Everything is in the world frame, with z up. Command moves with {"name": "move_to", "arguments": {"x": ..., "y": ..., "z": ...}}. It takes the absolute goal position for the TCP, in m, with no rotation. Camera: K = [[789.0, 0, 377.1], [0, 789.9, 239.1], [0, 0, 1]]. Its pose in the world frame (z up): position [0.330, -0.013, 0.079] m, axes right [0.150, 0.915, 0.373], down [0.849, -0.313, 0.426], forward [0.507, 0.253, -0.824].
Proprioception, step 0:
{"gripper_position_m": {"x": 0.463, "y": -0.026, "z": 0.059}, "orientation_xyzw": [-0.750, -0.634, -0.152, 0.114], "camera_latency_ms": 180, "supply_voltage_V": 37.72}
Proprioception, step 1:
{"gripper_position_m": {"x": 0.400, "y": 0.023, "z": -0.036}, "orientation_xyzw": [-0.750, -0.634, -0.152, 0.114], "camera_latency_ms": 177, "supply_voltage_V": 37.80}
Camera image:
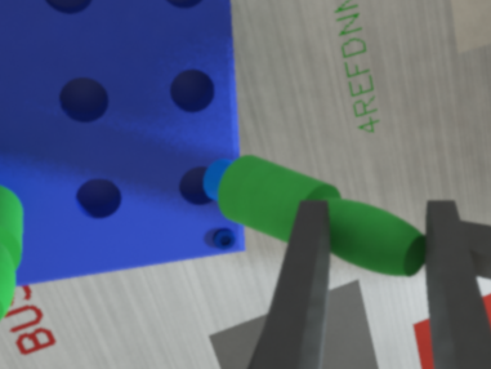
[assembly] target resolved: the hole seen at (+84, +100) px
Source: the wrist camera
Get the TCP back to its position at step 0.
{"name": "move_to", "arguments": {"x": 0.463, "y": -0.026, "z": 0.059}}

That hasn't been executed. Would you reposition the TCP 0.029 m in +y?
{"name": "move_to", "arguments": {"x": 0.400, "y": 0.052, "z": -0.036}}

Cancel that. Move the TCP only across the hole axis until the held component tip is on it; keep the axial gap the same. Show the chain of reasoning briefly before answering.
Now at {"x": 0.400, "y": 0.023, "z": -0.036}
Move by {"x": -0.016, "y": -0.020, "z": 0.000}
x: 0.400 - 0.016 = 0.384
y: 0.023 - 0.020 = 0.003
z: -0.036 + 0.000 = -0.036
Final answer: {"name": "move_to", "arguments": {"x": 0.384, "y": 0.003, "z": -0.036}}
